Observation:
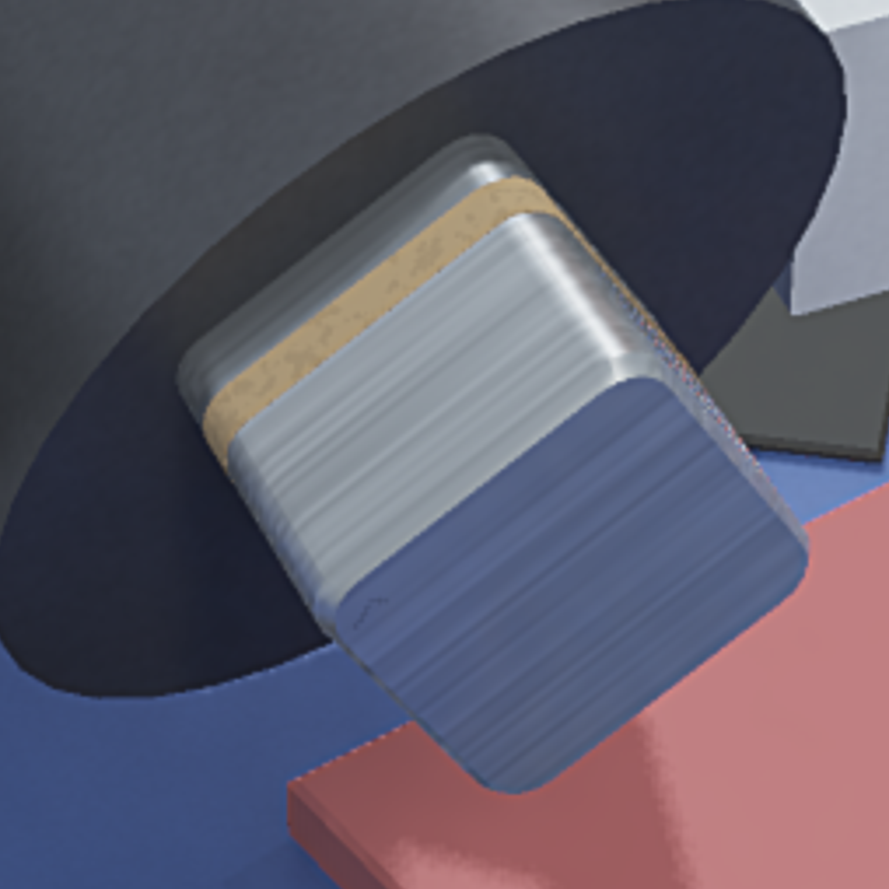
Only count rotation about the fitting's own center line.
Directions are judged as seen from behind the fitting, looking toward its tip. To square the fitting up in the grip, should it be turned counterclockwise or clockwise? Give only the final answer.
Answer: counterclockwise
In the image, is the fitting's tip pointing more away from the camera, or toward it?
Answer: toward
